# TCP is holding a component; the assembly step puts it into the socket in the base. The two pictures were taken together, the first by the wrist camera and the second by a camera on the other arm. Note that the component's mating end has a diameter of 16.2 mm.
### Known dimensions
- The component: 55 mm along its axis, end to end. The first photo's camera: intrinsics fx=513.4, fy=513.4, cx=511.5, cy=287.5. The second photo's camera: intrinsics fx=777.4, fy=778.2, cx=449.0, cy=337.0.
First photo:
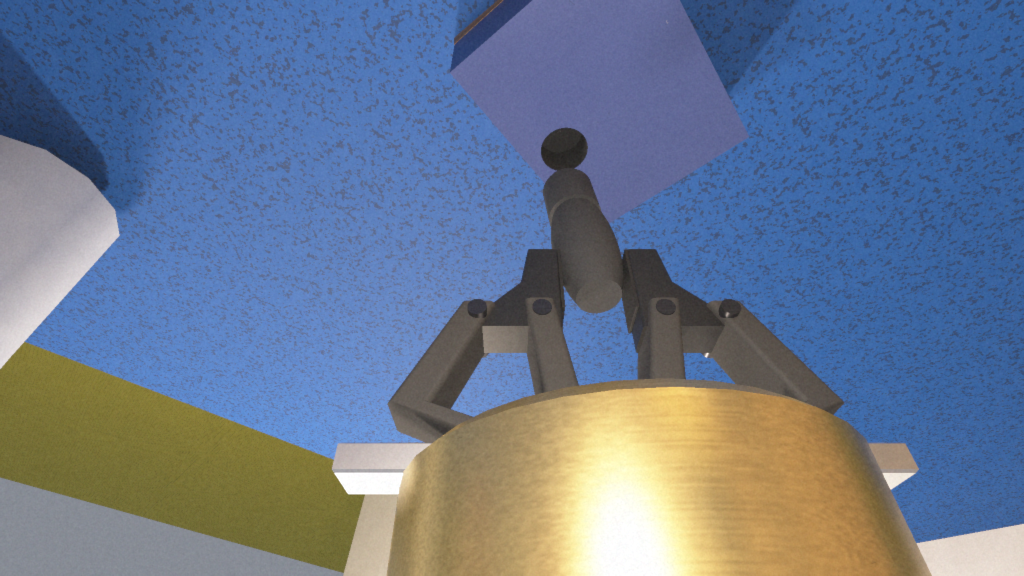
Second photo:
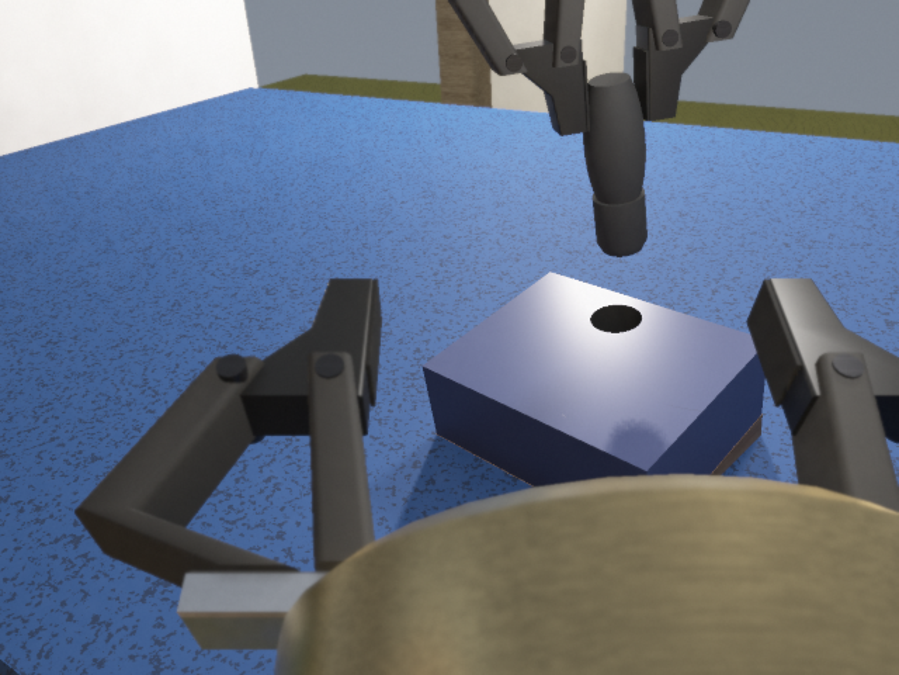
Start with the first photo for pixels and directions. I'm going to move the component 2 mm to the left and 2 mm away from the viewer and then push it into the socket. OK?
Not yet. That move goes the wrong way. Swing the component's rear end 2 degrees to the left, pivoting on its tip. Move the component 2 mm to the right and 2 mm away from the viewer. Then guide it straight in.
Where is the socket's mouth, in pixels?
[564, 150]
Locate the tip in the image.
[565, 185]
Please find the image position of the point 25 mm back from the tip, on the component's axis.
[578, 228]
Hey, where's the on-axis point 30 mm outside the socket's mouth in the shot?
[574, 191]
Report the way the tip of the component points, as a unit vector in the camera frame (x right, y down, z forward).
[-0.08, -0.66, 0.75]
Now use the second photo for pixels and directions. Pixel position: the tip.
[622, 246]
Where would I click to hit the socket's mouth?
[616, 318]
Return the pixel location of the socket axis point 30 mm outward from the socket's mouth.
[613, 242]
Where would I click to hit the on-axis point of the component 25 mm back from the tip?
[616, 176]
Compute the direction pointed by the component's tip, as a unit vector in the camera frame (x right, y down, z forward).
[0.19, 0.81, 0.56]
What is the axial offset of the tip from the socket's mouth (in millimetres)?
28 mm
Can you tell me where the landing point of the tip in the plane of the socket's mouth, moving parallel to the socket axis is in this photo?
[624, 318]
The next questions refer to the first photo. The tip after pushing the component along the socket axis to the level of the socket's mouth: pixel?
[557, 146]
